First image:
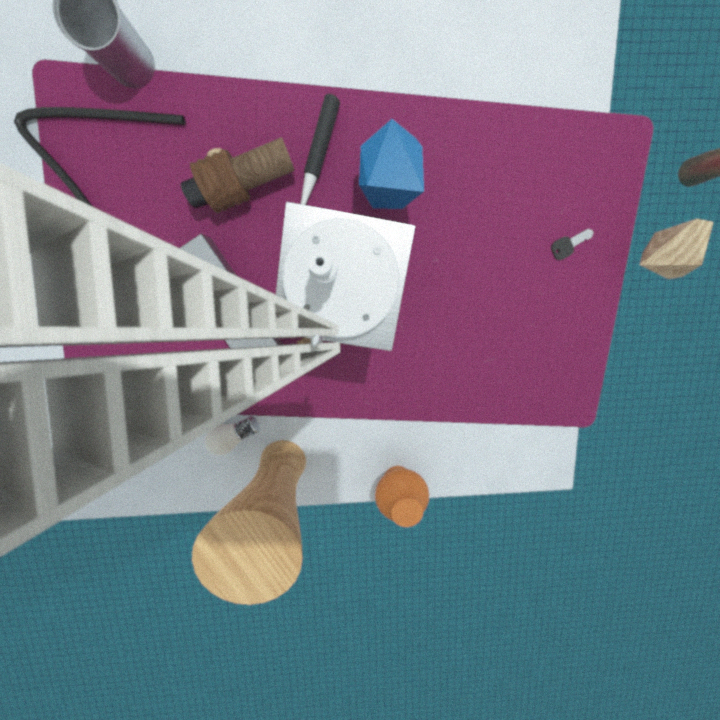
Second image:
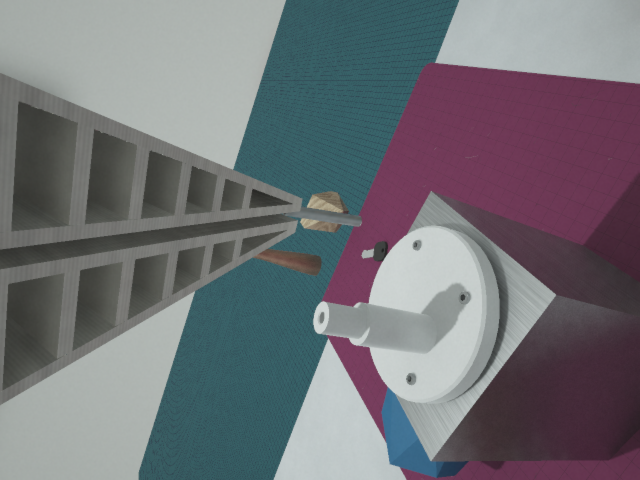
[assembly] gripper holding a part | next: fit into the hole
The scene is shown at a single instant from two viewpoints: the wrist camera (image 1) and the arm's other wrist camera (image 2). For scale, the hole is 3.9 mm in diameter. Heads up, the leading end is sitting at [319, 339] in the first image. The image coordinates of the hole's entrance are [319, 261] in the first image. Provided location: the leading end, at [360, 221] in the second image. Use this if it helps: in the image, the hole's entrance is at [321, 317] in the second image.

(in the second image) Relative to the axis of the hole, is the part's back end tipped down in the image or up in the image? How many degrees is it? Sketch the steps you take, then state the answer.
Leading end at [360, 221]
10 mm back along its center line: [329, 216]
If it were straight, that would be at [331, 213]
The difference has a component of 3.4 px down in the image
At about 3.4 px/mm, that's 3.4 / 3.4 = 1.0 mm
Its back end leans asin(1.0 / 10) = 6° that way, so its leading end points up in the image
Final answer: down, 6°
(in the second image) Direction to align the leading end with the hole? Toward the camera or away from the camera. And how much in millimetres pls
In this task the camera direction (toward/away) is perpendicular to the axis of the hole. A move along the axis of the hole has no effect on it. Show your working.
Leading end at [360, 221], hole at [321, 317]
Gap along the axis ≈ 0.3 mm
Pushed straight in, it lands at [360, 221]
Its miss has a component of 18.5 px toward the camera
Scale that way ≈ 1.56 px/mm
Offset = 18.5 / 1.56 = 11.9 mm
Final answer: away, 11.9 mm
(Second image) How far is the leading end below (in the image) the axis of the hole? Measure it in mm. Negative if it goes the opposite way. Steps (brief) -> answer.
Leading end at [360, 221], hole at [321, 317]
Gap along the axis ≈ 0.3 mm
Pushed straight in, it lands at [360, 221]
Its miss has a component of 102.0 px up in the image
Scale that way ≈ 3.22 px/mm
Offset = 102.0 / 3.22 = 31.7 mm
Final answer: -31.7
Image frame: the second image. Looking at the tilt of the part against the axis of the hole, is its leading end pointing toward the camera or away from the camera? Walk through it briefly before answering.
Leading end at [360, 221]
10 mm back along its center line: [329, 216]
If it were straight, that would be at [331, 213]
The difference has a component of 1.4 px away from the camera
At about 1.56 px/mm, that's 1.4 / 1.56 = 0.9 mm
Its back end leans asin(0.9 / 10) = 5° that way, so its leading end points toward the camera
Final answer: toward
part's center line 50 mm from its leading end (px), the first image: [316, 339]
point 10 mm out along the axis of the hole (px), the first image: [318, 259]
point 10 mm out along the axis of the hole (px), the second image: [293, 312]
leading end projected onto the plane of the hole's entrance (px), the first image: [319, 339]
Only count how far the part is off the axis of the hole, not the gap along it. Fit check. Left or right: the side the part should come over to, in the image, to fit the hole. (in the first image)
Right
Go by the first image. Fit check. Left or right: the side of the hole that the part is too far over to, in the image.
Left
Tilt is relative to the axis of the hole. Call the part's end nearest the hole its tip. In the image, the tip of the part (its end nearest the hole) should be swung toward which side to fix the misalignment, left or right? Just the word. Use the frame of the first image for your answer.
right
